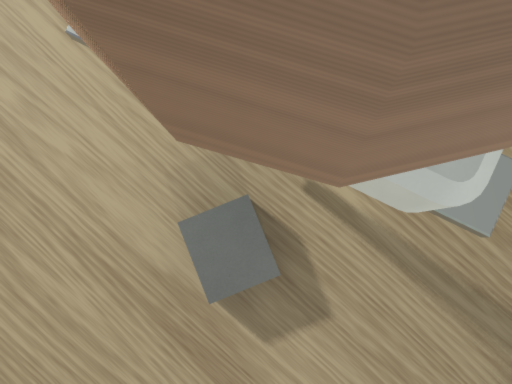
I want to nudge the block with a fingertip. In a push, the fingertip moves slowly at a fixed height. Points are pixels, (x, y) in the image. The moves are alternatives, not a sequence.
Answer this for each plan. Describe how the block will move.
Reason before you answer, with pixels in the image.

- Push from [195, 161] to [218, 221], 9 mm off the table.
Center of mass: [229, 248]
The line of the push goes through the center of mass.
That leaves almost no lever to turn it.
Answer: It slides along with almost no turn.

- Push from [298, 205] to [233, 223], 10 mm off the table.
Center of mass: [229, 248]
Looking along the push, its line passes 10 mm right of the center of mass.
Pushing on the right turns it counterclockwise.
Answer: It slides, and turns counterclockwise by about 30° (seen from above).
